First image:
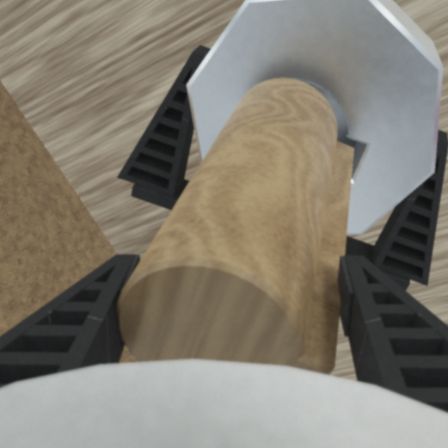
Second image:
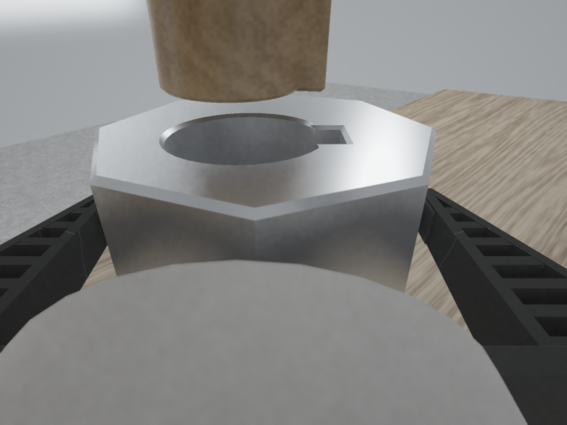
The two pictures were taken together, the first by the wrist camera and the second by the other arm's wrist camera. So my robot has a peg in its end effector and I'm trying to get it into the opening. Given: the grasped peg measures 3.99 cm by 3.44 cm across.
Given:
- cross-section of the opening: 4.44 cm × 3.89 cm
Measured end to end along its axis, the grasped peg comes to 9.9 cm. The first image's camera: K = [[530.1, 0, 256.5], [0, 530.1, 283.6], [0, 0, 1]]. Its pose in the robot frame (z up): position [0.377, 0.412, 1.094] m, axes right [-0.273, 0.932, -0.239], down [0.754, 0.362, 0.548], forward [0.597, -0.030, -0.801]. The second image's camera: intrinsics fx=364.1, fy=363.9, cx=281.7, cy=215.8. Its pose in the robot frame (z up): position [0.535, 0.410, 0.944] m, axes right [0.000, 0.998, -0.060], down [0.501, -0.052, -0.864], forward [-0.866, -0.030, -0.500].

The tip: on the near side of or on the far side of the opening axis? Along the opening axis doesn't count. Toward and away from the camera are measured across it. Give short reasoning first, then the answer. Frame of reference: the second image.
The second image: tip at (232, 85), opening at (244, 133)
The first image: tip at (284, 131), opening at (291, 139)
Let g be the gap along the axis, d the offset away from the second image's camera, and s the offset to the right in the second image
s ≈ -2.3 mm
In the second image it looks 11.8 mm out along the axis: 0.95 g + 0.3 d = 11.8
In the first image it looks -1.4 mm out along the axis: 0.36 g - 0.92 d - 0.13 s = -1.4
Solving: g = 10.5 mm, d = 6.0 mm
Answer: Far side
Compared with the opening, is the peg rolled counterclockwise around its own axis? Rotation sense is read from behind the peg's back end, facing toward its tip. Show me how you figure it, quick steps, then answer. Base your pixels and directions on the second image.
Across its tip, its midline runs from (157, 83) to (309, 87)
Matched to the opening, that would run from (155, 84) to (308, 86)
So it's rolled about 4° clockwise
Answer: No
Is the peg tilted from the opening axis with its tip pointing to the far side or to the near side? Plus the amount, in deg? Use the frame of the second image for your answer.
Far side, 2 degrees
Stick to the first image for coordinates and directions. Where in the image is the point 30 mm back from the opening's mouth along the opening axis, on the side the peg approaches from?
(278, 174)
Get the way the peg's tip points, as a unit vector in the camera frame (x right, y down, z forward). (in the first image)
[0.18, -0.60, 0.78]
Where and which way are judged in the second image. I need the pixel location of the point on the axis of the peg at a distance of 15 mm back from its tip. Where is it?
(228, 16)
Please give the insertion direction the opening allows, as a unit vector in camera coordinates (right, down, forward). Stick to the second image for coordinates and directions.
[0.00, 0.86, 0.50]
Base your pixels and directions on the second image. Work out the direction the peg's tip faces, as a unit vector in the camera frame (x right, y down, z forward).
[-0.01, 0.85, 0.53]
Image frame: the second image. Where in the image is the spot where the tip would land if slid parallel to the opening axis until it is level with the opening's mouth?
(234, 127)
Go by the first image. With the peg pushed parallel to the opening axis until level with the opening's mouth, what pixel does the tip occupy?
(288, 121)
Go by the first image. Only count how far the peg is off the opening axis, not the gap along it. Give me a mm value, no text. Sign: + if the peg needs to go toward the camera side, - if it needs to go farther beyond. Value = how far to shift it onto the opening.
-5.5
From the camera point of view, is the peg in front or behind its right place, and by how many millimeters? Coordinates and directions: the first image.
In front, 5.5 mm
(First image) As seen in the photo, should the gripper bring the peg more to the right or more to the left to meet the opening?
It should bring it more to the right.
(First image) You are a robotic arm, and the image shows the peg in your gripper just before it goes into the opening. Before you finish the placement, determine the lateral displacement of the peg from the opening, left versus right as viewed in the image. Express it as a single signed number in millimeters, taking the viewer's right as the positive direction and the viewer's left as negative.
-3.3 mm
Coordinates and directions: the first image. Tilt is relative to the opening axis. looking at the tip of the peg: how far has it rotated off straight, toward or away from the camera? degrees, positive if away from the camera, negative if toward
-2°
